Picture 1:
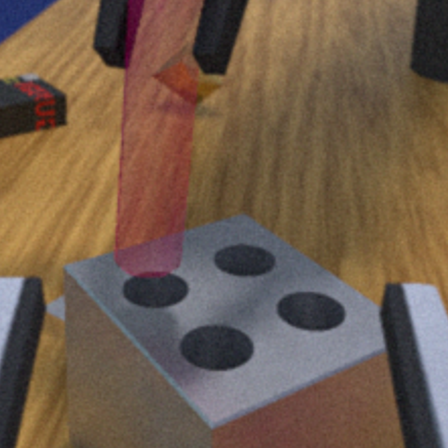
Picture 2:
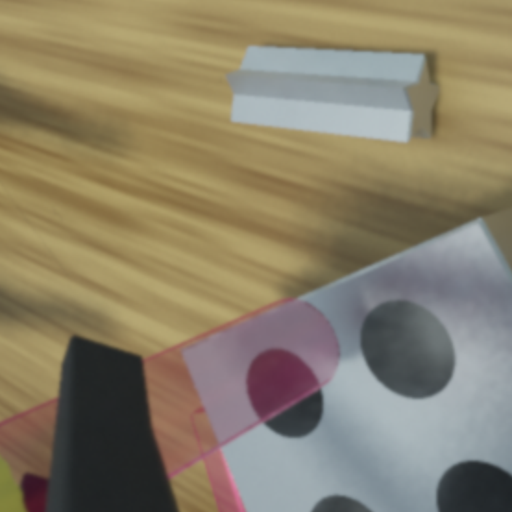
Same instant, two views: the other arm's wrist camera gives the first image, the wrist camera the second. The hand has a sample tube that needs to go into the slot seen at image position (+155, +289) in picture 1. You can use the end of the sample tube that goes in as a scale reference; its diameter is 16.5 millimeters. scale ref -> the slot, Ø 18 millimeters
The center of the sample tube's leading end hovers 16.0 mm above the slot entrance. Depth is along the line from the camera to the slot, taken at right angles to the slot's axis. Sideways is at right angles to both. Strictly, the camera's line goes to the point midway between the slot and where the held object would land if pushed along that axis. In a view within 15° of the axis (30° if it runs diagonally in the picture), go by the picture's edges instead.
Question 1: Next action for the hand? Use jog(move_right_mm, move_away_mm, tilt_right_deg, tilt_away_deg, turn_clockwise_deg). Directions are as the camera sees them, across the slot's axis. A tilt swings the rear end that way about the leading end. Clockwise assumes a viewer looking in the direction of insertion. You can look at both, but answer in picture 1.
jog(2.1, 12.6, -3, 1, 0)
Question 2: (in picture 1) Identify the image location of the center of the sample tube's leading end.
[147, 261]
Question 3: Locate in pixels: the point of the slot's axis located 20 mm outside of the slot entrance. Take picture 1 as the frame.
[156, 222]
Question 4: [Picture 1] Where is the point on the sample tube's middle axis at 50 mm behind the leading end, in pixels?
[162, 69]
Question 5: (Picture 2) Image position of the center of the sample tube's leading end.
[300, 342]
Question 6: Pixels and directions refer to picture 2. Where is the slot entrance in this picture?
[406, 349]
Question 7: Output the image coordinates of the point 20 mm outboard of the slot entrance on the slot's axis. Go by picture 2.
[356, 375]
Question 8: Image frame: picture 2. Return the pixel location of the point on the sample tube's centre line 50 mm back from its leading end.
[115, 437]
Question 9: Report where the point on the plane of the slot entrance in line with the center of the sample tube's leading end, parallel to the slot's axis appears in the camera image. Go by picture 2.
[342, 324]
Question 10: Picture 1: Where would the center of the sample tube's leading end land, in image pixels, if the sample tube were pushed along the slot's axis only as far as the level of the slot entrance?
[147, 316]
